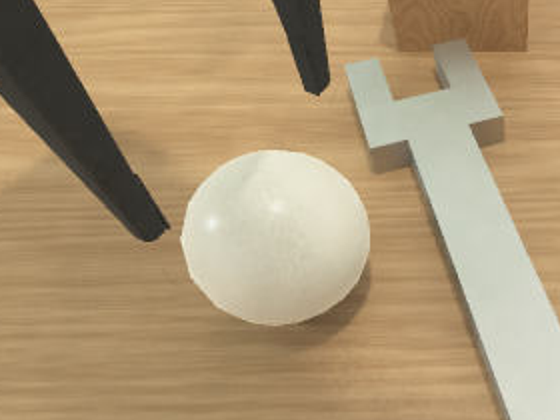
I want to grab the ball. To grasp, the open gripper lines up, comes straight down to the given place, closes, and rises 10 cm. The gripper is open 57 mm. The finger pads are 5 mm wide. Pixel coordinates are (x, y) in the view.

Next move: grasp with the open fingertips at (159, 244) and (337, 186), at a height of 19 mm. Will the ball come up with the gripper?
No.
